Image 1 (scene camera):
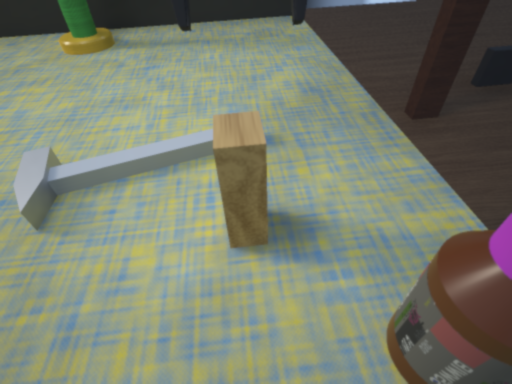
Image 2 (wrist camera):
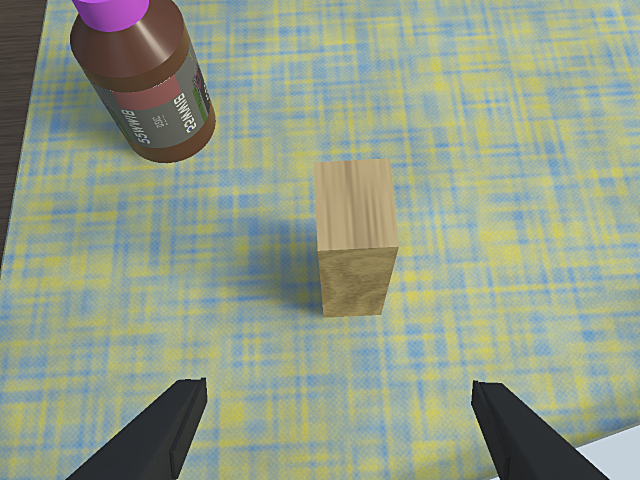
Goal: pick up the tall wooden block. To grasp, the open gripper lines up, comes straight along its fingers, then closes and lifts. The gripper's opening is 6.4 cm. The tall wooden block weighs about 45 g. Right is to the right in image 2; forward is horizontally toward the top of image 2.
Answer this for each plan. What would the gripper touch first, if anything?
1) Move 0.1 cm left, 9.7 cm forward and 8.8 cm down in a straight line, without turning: Nothing
